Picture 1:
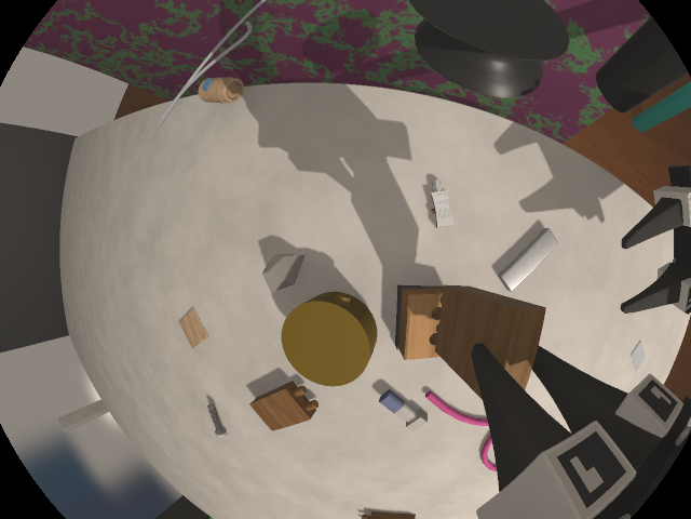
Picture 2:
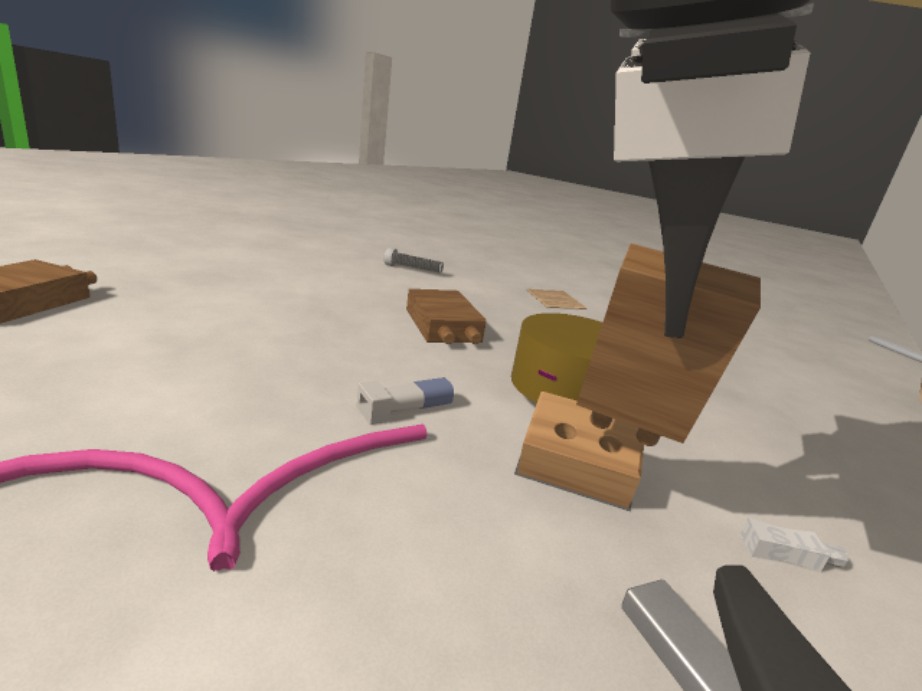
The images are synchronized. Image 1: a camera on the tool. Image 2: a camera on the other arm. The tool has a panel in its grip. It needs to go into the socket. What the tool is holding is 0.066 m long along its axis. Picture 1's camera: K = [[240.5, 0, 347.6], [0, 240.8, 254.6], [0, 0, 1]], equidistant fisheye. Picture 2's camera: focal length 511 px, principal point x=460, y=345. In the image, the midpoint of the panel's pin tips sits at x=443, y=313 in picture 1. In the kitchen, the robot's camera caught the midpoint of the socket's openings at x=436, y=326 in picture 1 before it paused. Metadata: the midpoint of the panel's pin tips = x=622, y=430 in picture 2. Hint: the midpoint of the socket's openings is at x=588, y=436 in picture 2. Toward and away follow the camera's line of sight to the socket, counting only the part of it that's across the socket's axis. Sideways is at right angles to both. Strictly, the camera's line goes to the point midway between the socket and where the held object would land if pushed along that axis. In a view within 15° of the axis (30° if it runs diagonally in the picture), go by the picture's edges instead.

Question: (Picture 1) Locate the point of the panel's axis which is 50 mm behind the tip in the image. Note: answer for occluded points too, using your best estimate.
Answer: x=495, y=344
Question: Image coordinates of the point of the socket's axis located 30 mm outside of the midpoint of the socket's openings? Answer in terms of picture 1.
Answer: x=457, y=346
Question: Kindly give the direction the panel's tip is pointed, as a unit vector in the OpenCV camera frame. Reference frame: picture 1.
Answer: [-0.05, -0.02, 1.00]
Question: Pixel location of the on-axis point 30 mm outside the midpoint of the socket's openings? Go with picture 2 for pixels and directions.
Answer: x=607, y=375
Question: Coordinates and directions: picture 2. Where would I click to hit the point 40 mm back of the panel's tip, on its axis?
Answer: x=659, y=344
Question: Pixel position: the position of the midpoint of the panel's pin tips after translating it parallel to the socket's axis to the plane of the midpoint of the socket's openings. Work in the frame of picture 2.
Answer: x=617, y=445
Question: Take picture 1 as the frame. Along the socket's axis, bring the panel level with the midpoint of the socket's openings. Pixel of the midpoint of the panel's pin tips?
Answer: x=438, y=309
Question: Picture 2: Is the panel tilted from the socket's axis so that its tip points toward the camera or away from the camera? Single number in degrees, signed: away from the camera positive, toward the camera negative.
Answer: +2.5
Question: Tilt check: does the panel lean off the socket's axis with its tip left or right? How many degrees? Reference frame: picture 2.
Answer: Left, 2.1 deg
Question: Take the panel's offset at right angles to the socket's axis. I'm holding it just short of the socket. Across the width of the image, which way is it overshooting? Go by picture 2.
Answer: To the right.
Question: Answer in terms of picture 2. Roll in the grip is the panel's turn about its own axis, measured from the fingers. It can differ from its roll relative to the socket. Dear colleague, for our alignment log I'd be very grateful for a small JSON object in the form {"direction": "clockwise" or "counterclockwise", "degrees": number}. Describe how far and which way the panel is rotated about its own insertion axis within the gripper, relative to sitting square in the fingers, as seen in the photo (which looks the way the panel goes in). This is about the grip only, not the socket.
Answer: {"direction": "clockwise", "degrees": 4.4}
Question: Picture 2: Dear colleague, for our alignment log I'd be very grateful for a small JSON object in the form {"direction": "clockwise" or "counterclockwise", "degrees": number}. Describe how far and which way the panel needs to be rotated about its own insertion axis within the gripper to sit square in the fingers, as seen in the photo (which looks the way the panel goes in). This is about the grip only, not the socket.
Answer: {"direction": "counterclockwise", "degrees": 4.4}
